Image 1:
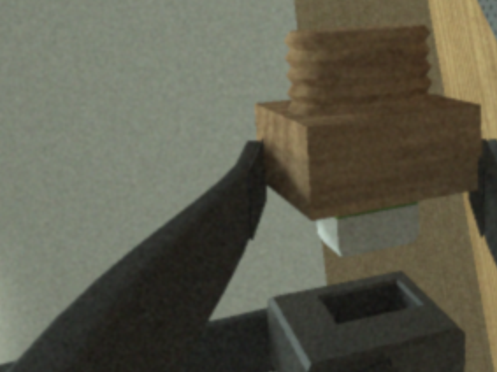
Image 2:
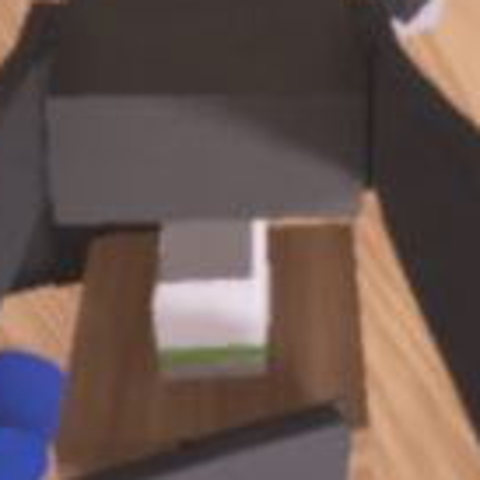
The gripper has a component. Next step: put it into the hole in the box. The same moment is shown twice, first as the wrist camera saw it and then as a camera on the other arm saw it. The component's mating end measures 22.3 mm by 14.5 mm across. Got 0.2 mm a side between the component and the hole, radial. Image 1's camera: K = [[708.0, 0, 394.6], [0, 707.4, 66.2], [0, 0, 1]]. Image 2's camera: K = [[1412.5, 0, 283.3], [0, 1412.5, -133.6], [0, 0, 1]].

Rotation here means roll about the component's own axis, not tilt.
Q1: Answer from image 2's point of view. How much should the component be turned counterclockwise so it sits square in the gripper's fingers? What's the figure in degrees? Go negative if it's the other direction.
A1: 24

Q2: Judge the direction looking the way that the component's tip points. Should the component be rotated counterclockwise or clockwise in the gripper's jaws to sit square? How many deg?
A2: 24° clockwise

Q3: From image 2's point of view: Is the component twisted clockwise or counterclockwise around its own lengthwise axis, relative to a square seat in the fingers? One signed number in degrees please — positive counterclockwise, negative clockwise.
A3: -24
